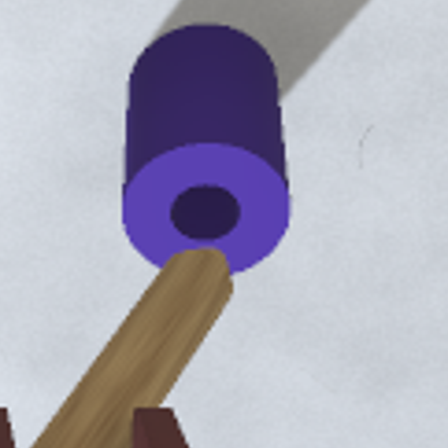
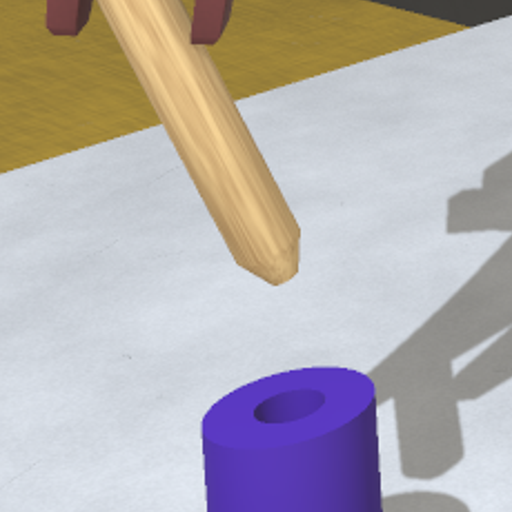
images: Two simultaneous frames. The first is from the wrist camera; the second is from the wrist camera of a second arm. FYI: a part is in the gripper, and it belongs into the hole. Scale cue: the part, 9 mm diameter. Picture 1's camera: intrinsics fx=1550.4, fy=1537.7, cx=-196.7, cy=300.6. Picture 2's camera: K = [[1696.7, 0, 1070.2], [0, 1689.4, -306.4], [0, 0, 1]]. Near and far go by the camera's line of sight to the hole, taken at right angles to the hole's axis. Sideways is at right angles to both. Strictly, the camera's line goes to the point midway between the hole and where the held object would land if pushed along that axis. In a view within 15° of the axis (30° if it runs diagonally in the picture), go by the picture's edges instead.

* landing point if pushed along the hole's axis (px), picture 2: [292, 391]

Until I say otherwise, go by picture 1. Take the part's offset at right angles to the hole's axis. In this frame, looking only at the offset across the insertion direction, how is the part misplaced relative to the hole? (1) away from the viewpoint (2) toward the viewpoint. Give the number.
2

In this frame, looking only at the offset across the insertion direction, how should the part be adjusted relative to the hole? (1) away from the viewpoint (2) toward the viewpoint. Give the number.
1
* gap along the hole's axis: 17.2 mm
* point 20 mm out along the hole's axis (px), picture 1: [207, 300]

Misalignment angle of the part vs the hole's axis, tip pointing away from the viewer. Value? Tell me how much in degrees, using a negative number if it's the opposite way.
4

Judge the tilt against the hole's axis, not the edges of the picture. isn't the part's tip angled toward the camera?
no
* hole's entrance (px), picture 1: [205, 213]
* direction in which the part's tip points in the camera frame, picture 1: [0.52, -0.51, 0.68]
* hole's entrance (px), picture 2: [289, 406]
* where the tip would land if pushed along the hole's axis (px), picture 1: [210, 186]
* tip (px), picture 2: [285, 277]
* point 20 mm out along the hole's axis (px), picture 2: [280, 271]
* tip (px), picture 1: [212, 260]

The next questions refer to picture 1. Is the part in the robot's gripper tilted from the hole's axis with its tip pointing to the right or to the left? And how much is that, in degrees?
right, 20°

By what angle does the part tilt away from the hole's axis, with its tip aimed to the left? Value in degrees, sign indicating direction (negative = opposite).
-20
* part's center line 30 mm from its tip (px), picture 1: [122, 390]

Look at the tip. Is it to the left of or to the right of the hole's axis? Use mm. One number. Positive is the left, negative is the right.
-0.8

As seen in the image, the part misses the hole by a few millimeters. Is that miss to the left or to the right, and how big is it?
To the right, 0.8 mm
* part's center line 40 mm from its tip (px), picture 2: [157, 34]
